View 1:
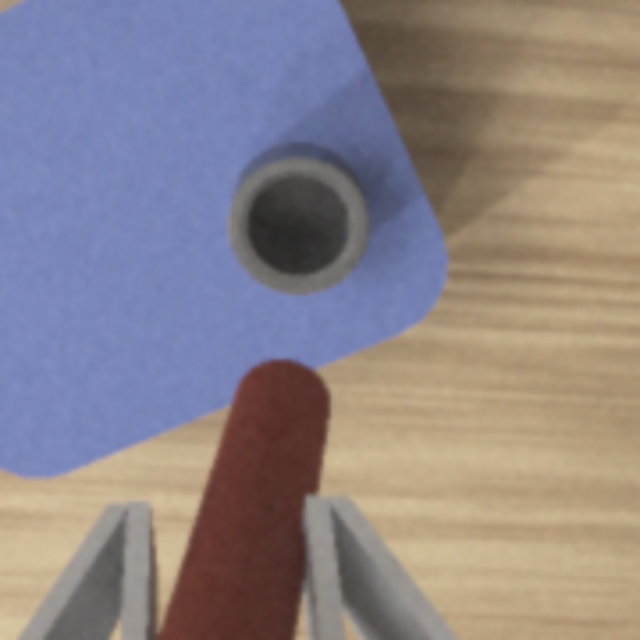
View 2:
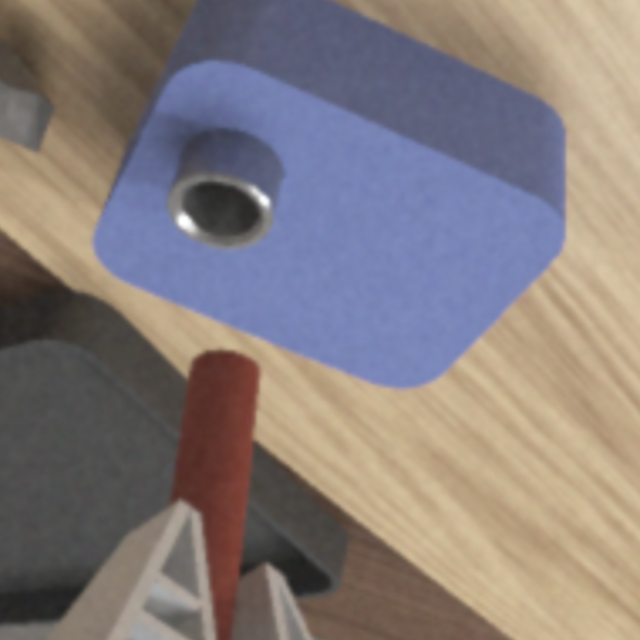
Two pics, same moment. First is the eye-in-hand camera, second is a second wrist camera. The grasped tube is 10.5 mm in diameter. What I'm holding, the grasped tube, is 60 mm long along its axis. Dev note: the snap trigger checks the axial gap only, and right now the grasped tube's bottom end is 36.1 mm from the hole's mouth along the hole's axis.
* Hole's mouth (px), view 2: (218,213)
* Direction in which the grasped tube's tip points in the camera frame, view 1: [0.15, -0.46, 0.87]
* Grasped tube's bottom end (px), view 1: (282,403)
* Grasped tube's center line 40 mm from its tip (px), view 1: (233,614)
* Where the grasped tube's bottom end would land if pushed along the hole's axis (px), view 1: (283,301)
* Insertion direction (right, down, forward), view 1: [0.05, -0.42, 0.91]
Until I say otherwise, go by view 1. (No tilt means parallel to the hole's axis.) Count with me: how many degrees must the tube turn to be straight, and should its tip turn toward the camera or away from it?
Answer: 3 degrees, away from the camera.
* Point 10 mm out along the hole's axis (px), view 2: (206,256)
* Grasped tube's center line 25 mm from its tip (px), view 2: (206,519)
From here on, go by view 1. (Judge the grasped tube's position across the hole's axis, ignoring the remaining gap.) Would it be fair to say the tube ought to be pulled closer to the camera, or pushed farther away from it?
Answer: pulled
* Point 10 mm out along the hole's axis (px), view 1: (299,248)
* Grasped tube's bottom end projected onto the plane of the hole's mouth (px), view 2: (269,198)
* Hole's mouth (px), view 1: (298,228)
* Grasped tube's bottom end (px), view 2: (225,369)
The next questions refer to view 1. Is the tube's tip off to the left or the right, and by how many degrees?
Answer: The right, 5°
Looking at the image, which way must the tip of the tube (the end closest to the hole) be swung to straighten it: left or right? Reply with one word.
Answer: left
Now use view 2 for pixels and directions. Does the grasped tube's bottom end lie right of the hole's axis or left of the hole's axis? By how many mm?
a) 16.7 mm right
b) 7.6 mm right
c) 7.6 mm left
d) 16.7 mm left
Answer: b
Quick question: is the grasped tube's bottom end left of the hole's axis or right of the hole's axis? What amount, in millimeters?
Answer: Right, 7.6 mm
